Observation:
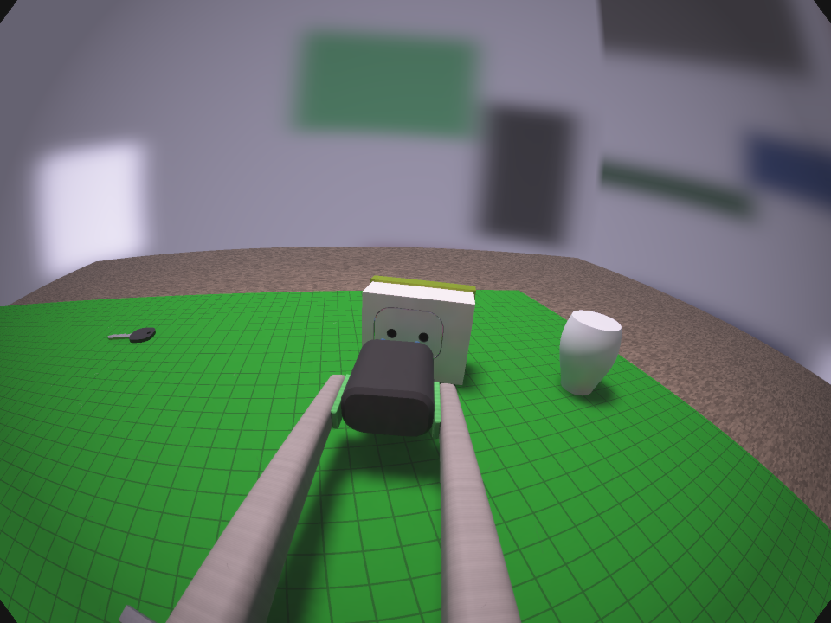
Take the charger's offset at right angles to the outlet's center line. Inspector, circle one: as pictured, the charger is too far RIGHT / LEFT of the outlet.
Left
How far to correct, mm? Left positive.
-2.5 mm
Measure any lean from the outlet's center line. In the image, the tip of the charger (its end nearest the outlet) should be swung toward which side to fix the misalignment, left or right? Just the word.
right
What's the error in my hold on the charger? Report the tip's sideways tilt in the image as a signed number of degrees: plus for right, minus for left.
-5°
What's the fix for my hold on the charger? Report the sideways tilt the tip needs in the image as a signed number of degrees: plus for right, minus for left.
5°
